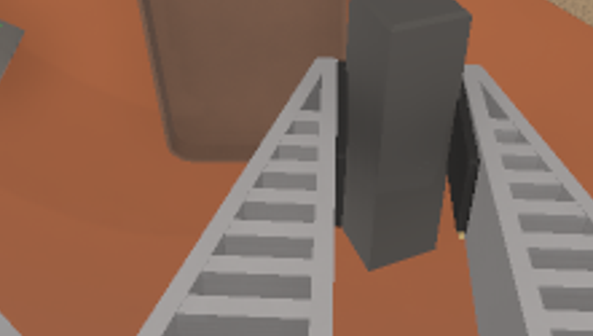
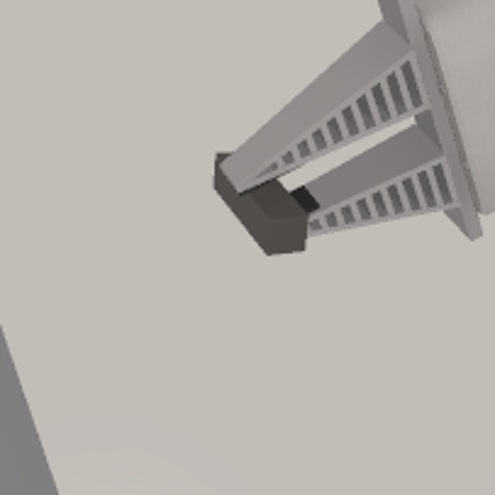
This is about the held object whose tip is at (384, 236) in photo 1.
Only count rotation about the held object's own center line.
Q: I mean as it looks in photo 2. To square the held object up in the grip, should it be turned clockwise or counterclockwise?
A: Counterclockwise

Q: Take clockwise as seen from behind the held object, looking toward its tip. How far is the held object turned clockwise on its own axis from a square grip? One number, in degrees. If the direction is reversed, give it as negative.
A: -25
